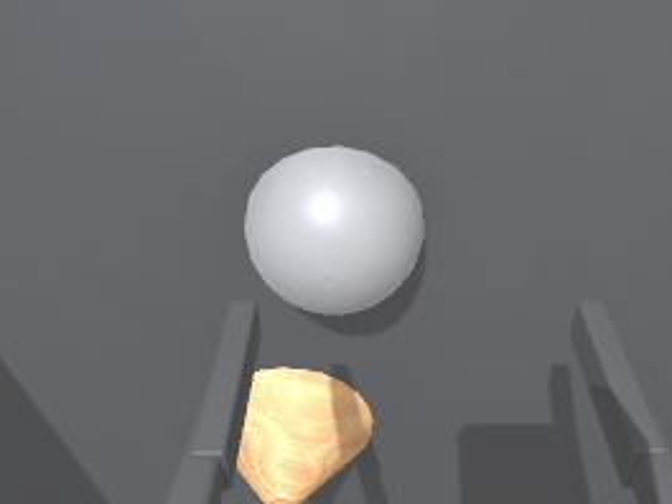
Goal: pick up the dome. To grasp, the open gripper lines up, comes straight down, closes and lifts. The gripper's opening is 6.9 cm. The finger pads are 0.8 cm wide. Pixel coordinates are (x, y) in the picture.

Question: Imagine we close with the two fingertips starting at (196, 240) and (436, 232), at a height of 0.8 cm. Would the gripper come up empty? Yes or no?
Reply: No
